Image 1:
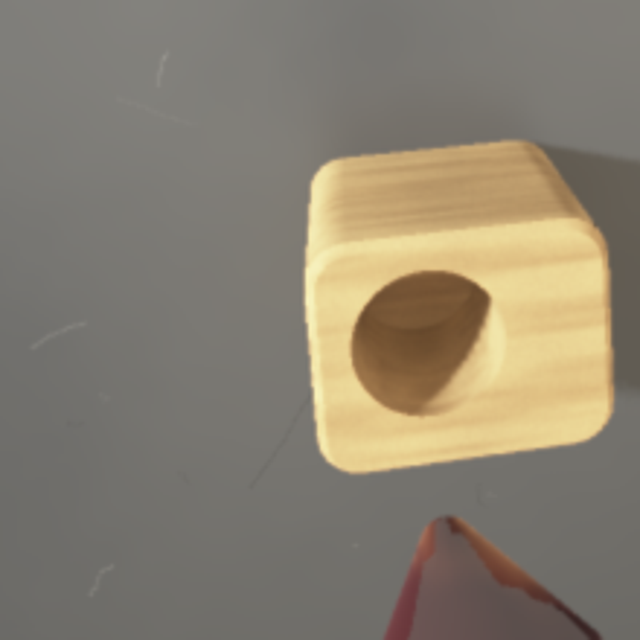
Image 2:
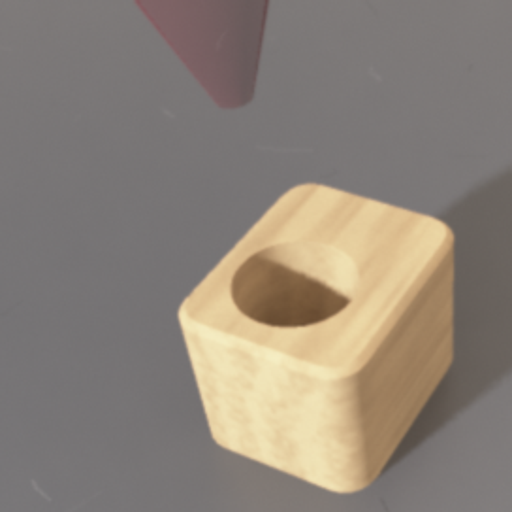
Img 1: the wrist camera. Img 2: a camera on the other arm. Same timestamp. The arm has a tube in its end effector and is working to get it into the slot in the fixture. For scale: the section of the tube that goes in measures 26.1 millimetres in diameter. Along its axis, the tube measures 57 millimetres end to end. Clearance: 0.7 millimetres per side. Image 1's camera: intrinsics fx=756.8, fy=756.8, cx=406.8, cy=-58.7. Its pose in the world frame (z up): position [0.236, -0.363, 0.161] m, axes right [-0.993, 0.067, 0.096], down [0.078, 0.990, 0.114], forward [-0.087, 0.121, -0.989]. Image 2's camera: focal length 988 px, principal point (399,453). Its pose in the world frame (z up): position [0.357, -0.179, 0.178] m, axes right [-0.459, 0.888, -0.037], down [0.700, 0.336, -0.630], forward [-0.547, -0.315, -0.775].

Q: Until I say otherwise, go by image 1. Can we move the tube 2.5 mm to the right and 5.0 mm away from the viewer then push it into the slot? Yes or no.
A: No. Swing the tube's tail end 3.2° to the left and 7.4° away from the viewer, pivoting on its tip. Then make that move, and slide it straight in.
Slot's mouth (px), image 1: (429,344)
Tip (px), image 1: (446,543)
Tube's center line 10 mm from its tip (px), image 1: (463,617)
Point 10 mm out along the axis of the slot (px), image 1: (436,383)
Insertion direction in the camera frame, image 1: [-0.10, -0.11, 0.99]
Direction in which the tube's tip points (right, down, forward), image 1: [-0.13, 0.02, 0.99]
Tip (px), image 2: (234,100)
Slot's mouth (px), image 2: (295,282)
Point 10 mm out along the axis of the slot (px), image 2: (289,245)
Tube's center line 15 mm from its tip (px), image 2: (212,15)
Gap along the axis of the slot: 43.1 mm
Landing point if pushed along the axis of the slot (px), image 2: (268,284)
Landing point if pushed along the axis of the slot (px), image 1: (410,321)

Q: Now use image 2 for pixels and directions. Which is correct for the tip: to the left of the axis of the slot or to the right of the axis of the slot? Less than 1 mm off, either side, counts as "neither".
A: Left

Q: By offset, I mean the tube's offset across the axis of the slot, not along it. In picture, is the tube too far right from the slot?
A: No
